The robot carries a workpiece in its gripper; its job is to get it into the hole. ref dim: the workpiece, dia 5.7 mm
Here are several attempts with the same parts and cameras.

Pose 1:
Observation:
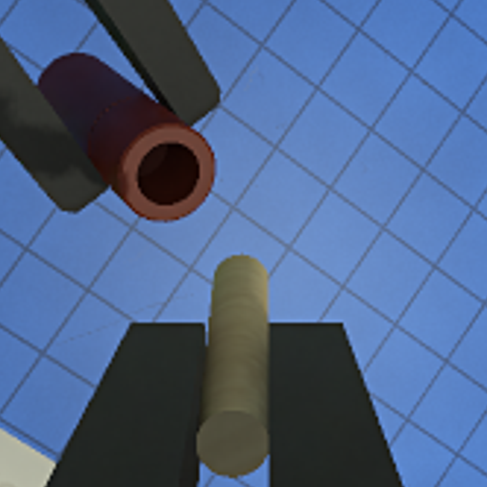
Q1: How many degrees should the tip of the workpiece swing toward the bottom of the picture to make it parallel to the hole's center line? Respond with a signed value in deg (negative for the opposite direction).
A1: 0

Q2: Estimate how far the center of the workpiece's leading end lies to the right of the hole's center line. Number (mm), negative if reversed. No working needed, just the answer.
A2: 0.0

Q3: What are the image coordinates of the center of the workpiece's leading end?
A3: (240, 280)

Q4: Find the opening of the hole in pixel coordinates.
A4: (168, 173)

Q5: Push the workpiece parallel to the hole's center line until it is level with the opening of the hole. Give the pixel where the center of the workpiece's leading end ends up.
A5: (169, 212)

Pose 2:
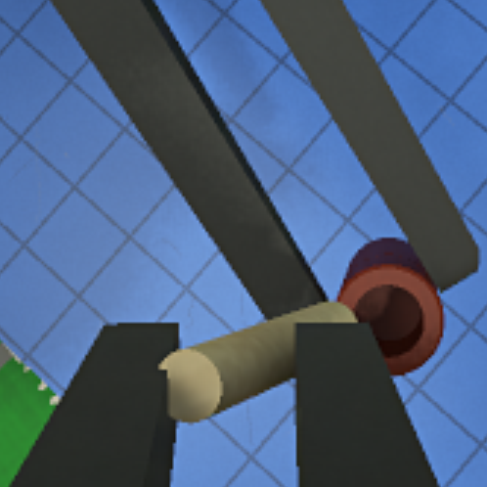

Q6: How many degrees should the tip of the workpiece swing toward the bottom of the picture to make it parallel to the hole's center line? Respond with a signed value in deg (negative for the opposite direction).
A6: 0

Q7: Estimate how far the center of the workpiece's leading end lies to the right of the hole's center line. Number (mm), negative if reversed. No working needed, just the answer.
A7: -5.6

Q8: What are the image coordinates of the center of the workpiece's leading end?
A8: (331, 329)

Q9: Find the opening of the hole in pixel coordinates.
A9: (388, 320)

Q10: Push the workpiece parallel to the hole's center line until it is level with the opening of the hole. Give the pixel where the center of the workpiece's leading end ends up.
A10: (335, 318)

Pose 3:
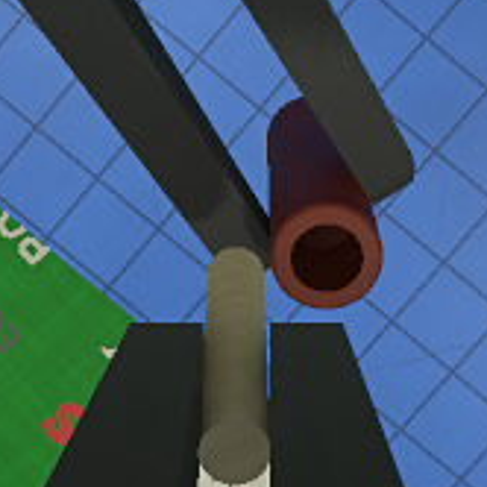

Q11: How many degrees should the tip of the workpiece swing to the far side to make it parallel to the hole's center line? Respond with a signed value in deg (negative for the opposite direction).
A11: 2

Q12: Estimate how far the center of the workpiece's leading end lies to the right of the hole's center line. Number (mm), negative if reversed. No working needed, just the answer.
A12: -9.5

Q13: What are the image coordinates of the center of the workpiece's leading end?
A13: (235, 273)

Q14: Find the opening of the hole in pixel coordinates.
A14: (326, 258)

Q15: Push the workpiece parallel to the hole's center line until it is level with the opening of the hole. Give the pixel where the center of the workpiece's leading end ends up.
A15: (236, 253)

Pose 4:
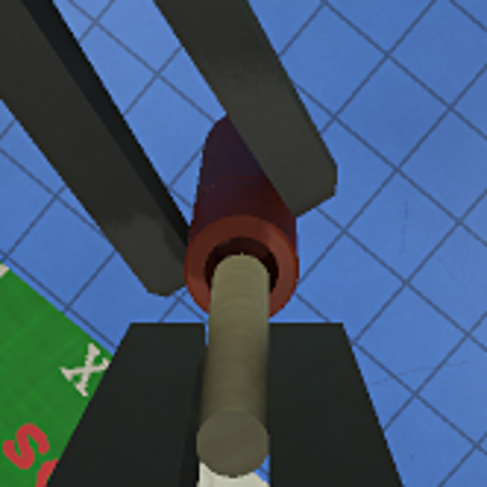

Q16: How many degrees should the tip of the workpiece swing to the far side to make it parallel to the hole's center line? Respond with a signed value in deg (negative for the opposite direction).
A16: 0

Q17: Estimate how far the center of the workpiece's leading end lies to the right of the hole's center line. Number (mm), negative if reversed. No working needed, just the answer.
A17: 0.0

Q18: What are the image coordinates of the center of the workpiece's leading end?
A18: (240, 280)

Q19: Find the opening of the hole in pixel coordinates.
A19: (241, 272)

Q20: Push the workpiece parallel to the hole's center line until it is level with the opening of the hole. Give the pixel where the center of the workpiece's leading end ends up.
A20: (241, 272)

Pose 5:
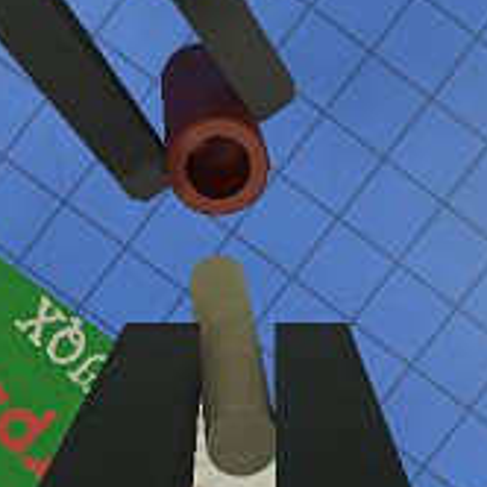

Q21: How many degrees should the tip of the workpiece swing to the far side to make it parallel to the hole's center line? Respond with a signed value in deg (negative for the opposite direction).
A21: 0

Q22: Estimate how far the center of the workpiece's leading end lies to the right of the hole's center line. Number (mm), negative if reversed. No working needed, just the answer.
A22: -2.1

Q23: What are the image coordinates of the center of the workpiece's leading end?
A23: (217, 281)

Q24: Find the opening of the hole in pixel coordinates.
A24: (218, 167)

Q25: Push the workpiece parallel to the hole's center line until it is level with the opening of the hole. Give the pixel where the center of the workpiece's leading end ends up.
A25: (207, 214)

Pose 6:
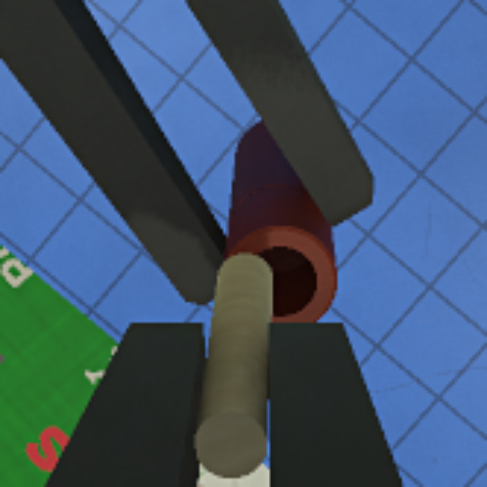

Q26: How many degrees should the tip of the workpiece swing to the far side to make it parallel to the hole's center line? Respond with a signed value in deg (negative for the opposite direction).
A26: 0

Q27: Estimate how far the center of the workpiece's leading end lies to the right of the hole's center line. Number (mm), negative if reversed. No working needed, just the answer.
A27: -3.6

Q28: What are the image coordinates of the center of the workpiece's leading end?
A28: (245, 279)

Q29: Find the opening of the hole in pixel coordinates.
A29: (280, 281)

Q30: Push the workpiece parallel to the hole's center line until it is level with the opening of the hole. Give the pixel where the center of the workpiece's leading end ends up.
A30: (245, 270)
